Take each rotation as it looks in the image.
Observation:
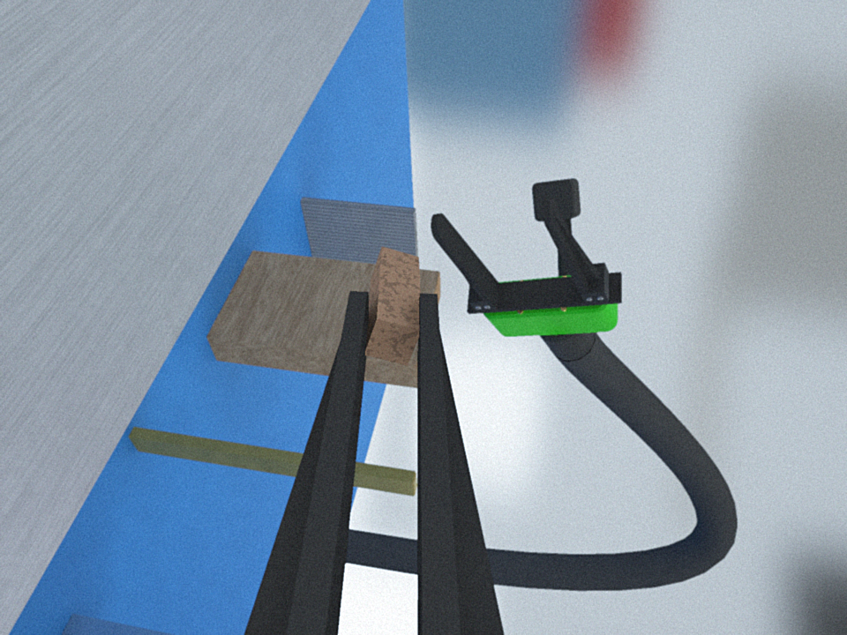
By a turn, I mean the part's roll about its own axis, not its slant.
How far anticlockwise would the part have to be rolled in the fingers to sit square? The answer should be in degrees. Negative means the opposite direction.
+16
